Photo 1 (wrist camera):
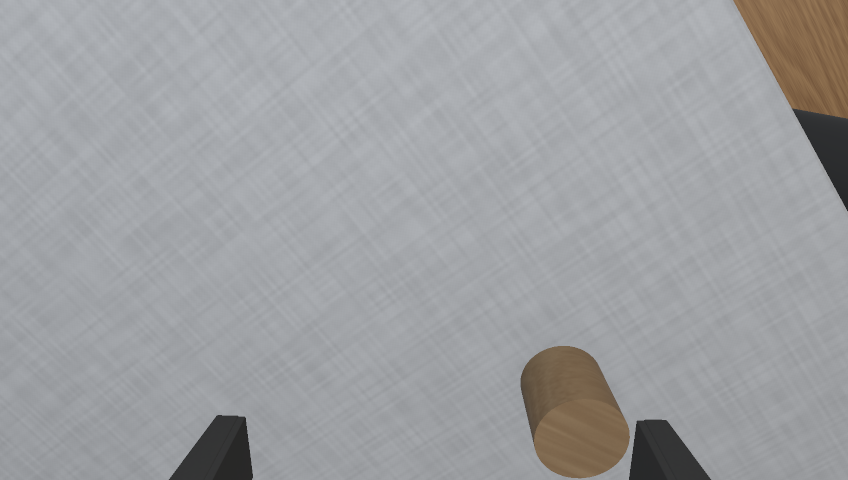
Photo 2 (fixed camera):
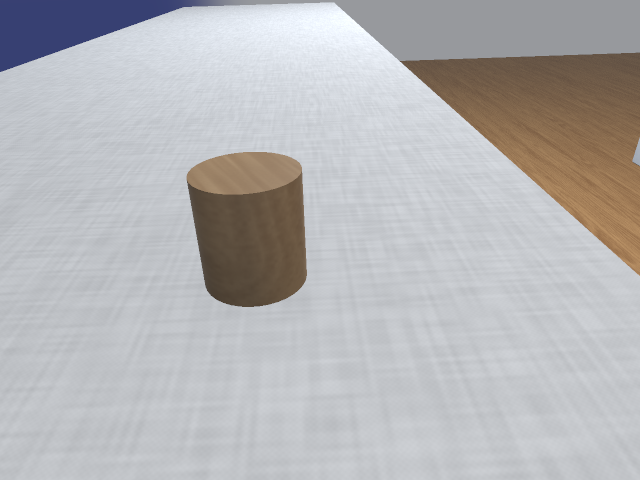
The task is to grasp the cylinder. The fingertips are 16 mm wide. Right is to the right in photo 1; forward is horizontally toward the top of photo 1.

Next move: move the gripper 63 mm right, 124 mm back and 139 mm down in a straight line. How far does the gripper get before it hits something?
All the way
